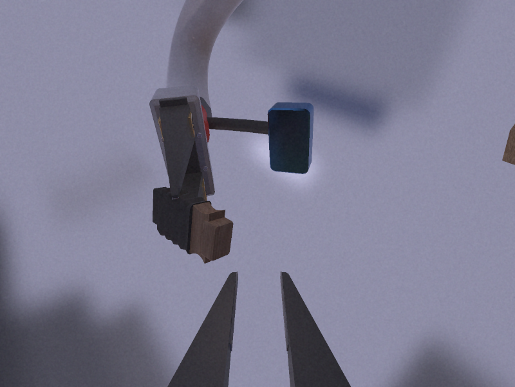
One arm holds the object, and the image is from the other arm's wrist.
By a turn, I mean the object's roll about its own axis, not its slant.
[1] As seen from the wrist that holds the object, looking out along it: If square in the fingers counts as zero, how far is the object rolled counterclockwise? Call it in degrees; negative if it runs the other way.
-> 18.2
